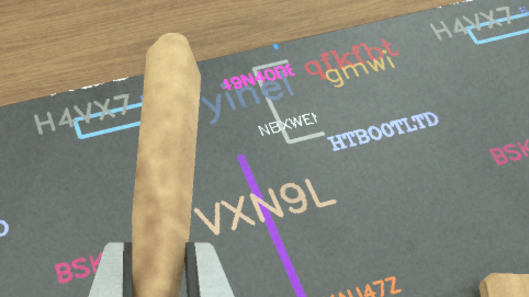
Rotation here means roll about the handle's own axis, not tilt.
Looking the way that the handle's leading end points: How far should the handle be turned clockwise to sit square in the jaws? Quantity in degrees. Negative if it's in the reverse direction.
16.7
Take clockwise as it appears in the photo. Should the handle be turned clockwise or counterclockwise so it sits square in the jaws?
clockwise
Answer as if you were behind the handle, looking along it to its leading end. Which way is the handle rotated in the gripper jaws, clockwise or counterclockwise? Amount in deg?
counterclockwise, 16.7°
